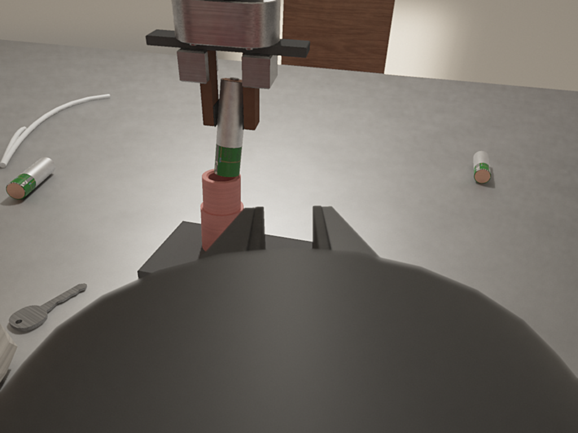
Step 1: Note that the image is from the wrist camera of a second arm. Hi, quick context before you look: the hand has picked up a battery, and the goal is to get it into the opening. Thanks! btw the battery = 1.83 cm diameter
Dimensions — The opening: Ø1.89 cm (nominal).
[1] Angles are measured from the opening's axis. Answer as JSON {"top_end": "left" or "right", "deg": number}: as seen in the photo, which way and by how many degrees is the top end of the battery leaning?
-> {"top_end": "right", "deg": 5.2}

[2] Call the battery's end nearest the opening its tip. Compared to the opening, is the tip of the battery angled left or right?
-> Left.

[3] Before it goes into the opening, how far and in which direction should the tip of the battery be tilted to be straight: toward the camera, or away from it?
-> 5.7° away from the camera

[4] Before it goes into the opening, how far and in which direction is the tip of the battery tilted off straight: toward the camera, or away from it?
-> 5.7° toward the camera

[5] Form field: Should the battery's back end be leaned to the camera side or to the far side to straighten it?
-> The back end should be leaned 5.7° to the camera side.

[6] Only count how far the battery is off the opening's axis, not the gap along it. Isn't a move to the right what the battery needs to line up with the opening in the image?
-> No

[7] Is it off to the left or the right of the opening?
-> right
